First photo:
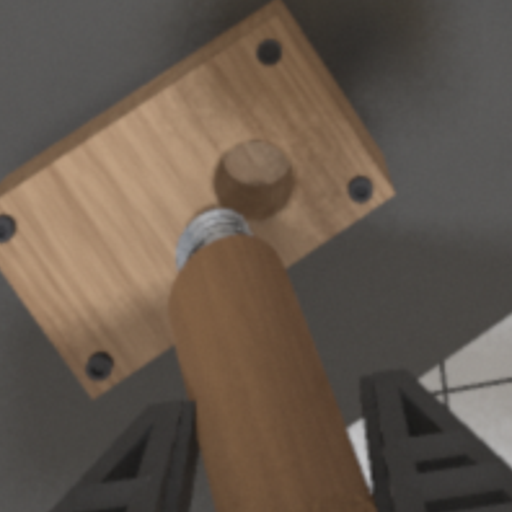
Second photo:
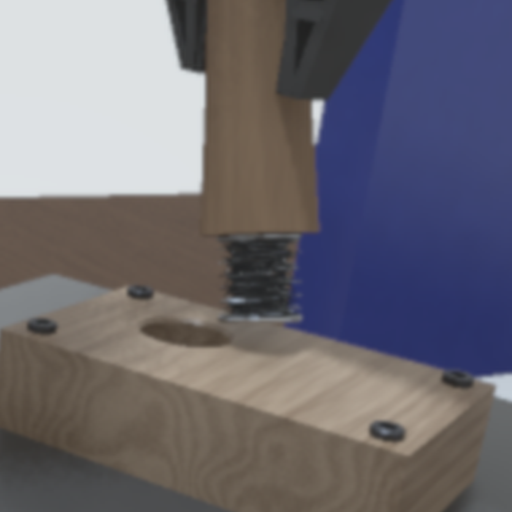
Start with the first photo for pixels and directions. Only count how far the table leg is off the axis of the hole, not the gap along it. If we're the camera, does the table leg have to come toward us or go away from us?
toward us
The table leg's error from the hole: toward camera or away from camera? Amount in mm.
Away from camera, 11.6 mm.
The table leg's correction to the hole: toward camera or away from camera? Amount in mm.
Toward camera, 11.6 mm.
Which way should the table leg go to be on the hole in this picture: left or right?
right
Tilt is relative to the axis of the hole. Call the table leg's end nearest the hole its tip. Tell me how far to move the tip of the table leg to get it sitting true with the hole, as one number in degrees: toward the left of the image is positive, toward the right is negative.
-16.4°
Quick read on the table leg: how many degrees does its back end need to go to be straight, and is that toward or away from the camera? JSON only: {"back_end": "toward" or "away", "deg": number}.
{"back_end": "away", "deg": 3.4}
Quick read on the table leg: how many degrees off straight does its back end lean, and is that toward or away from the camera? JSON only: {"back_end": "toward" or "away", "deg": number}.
{"back_end": "toward", "deg": 3.4}
